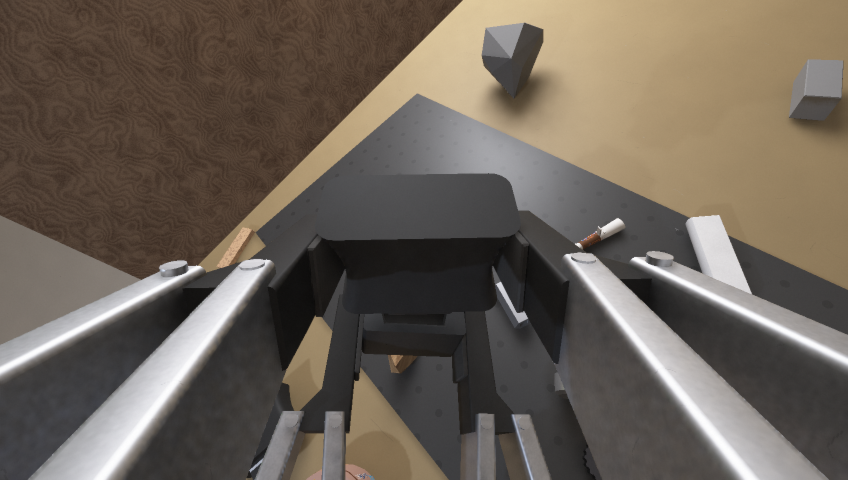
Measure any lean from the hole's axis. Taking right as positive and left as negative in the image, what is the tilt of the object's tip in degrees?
8.9°
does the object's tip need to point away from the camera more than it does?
no
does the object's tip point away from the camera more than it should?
yes
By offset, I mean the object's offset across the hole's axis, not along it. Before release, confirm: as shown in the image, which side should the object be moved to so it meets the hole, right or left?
Left
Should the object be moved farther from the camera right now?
Yes
